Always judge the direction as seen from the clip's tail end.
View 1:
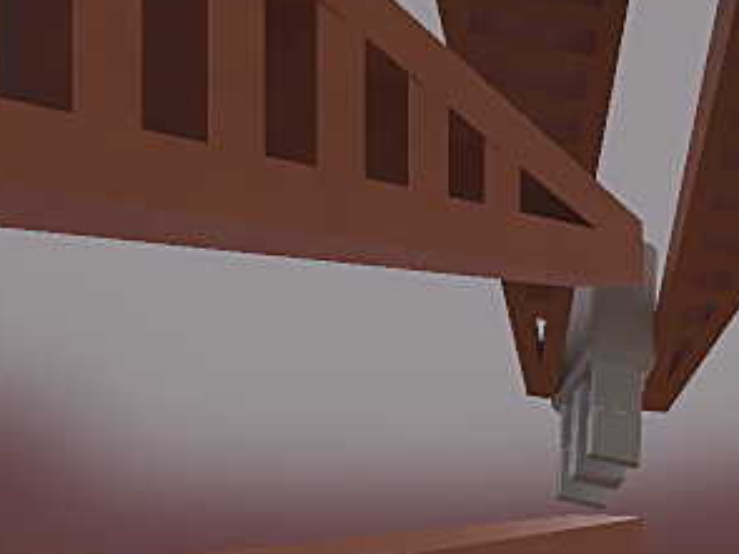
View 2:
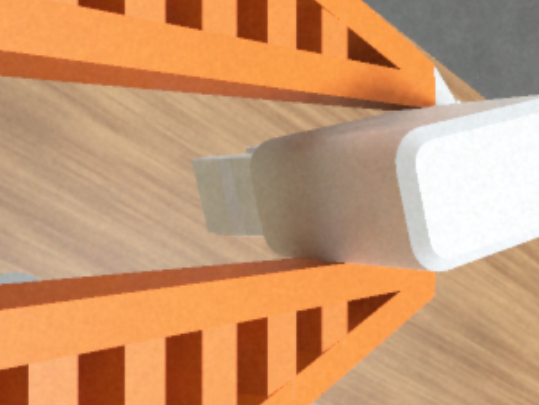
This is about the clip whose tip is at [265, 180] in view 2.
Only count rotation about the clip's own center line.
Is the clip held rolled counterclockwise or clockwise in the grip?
counterclockwise
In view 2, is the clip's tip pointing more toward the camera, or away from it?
away
